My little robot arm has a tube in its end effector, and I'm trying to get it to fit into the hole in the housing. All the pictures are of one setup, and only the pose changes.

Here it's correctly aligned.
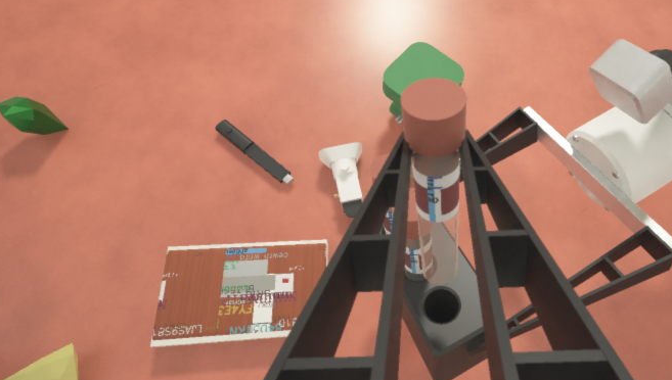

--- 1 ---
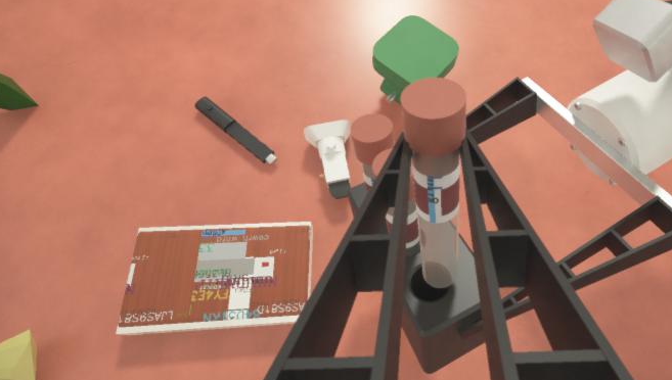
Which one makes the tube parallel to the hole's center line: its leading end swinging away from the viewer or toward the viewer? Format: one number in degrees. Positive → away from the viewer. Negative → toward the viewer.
0

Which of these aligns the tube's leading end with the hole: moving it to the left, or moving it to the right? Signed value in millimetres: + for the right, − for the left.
-5.1
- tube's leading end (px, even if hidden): (440, 272)
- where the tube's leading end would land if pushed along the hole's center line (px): (440, 279)

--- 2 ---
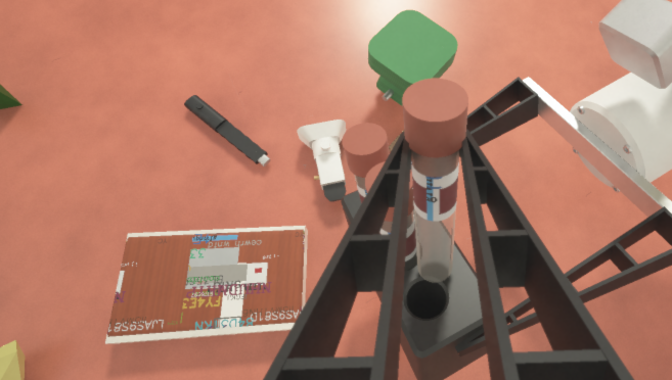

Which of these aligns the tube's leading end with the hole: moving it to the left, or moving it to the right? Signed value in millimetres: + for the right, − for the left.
-5.0
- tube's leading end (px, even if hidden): (435, 267)
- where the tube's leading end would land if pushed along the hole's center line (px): (435, 271)

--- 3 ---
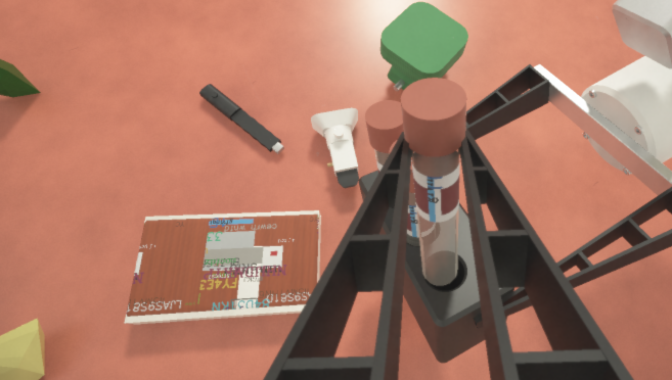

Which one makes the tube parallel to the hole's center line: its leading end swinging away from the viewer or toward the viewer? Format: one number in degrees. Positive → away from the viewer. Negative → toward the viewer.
0

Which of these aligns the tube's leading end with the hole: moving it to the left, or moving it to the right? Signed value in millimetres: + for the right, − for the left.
2.3
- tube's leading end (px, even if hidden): (439, 270)
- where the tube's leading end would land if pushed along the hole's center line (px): (440, 271)

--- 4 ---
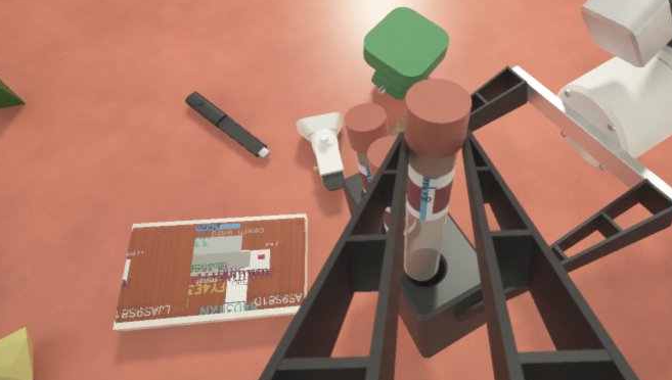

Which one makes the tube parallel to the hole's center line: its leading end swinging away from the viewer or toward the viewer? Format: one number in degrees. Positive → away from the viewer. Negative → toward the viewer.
-2

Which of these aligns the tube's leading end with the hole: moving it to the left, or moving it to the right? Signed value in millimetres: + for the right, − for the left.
2.3
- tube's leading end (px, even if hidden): (420, 265)
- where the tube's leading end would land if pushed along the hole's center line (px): (421, 271)

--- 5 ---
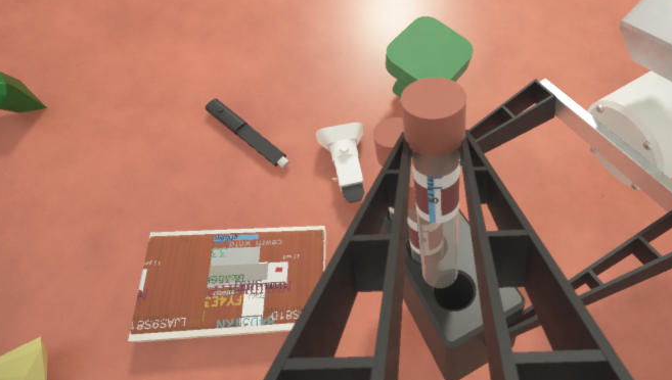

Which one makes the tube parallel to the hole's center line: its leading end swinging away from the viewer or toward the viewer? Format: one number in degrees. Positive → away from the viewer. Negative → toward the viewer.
0

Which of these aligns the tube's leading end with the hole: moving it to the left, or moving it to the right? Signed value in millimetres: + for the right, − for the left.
6.0
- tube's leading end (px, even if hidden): (440, 272)
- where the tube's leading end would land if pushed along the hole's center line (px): (440, 278)
